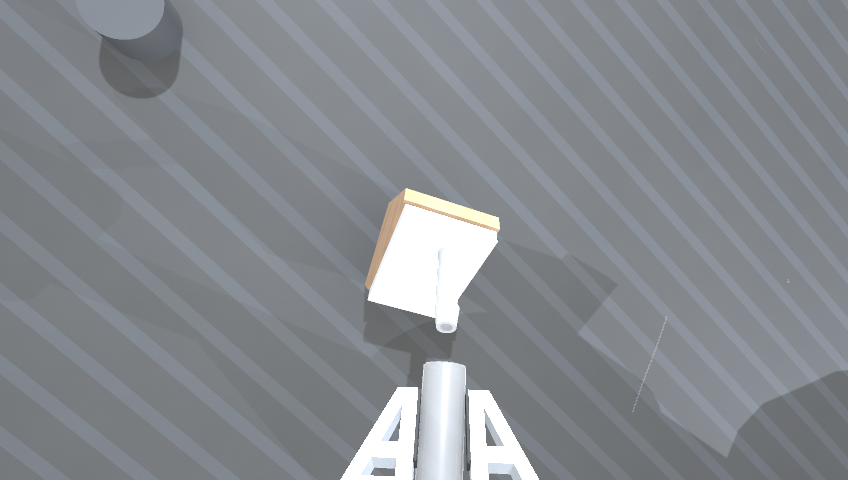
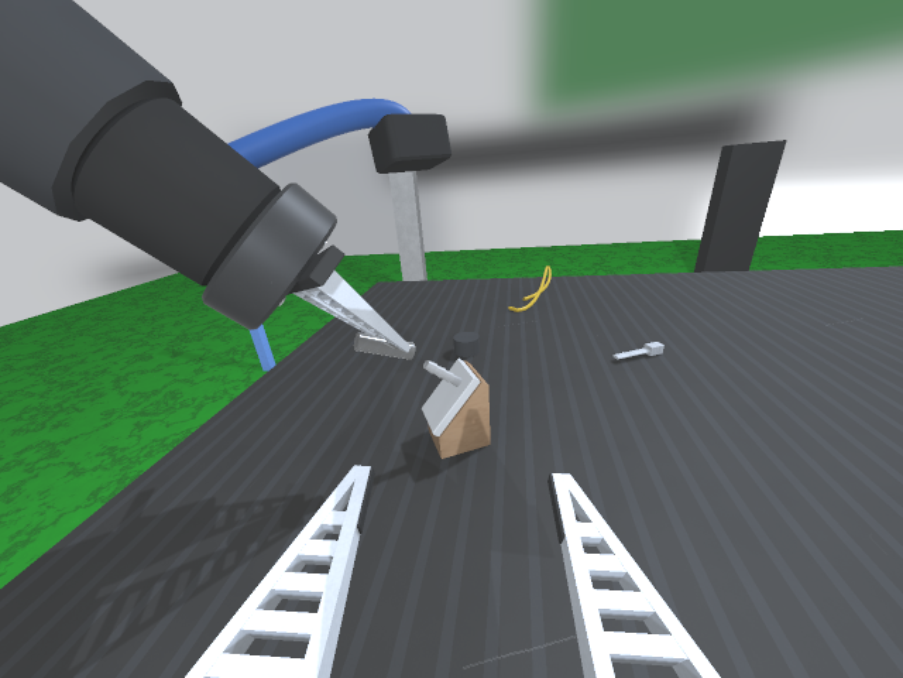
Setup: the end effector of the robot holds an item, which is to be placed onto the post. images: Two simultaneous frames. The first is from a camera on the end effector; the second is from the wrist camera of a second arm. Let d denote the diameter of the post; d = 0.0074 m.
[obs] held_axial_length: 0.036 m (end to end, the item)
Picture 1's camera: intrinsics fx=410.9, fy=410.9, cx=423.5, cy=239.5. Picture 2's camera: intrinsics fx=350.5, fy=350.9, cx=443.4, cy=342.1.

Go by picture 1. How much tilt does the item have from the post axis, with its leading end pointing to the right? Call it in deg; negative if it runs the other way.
1
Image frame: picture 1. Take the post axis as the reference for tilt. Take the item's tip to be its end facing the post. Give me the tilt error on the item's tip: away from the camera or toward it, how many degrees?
Toward the camera, 17°
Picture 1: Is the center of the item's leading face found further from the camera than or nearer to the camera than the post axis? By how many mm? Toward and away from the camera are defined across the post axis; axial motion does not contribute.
2.7 mm nearer
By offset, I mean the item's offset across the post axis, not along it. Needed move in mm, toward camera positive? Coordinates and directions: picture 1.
-2.7 mm
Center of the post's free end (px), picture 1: [446, 327]
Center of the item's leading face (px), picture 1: [444, 365]
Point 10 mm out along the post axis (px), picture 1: [445, 359]
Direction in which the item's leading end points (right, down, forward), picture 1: [0.08, -0.88, 0.46]
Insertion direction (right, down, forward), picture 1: [0.07, -0.70, 0.71]
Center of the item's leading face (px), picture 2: [411, 351]
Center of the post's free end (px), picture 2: [426, 364]
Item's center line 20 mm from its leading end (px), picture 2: [381, 345]
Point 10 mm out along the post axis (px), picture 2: [413, 357]
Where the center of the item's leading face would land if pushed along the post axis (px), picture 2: [427, 360]
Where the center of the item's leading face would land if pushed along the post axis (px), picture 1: [446, 322]
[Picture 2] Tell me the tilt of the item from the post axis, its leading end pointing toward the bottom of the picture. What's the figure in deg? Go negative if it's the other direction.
-17
